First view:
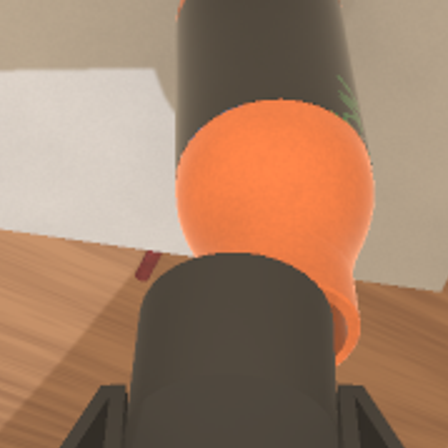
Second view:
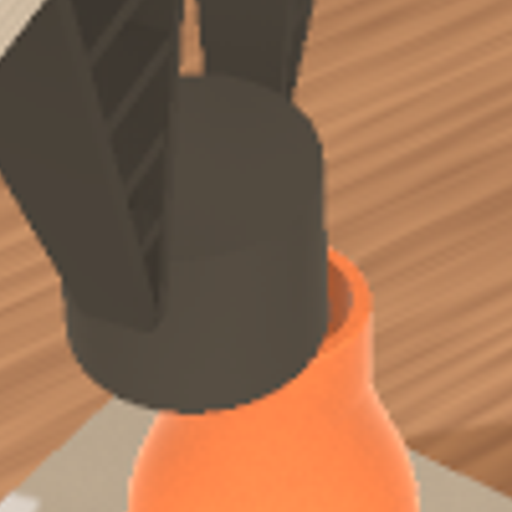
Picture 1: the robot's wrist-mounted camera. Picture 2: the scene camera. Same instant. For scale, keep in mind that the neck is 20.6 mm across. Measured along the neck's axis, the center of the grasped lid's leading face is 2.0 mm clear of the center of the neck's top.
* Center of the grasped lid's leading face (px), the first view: (236, 323)
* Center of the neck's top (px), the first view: (287, 335)
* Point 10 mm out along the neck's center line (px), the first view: (292, 389)
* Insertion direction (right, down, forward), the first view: [-0.03, -0.76, 0.64]
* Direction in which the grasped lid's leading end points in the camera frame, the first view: [0.03, -0.76, 0.64]
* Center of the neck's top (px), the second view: (269, 298)
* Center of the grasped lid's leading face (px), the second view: (197, 317)
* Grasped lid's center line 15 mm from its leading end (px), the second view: (189, 207)
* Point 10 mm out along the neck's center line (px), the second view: (268, 222)
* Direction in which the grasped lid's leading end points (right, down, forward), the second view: [0.02, 0.79, 0.61]
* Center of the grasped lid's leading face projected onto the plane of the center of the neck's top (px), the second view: (198, 332)
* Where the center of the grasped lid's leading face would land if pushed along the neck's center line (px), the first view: (235, 313)
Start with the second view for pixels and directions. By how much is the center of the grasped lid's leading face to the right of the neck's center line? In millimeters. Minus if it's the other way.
-7
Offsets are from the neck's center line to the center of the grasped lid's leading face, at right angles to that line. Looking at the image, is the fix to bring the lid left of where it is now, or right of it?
The fix is to bring it right.
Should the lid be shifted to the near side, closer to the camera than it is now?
No
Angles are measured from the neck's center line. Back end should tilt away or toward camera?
away
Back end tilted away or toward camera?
toward
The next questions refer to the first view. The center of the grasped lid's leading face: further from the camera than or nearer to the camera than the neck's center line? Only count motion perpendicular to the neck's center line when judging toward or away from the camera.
Nearer
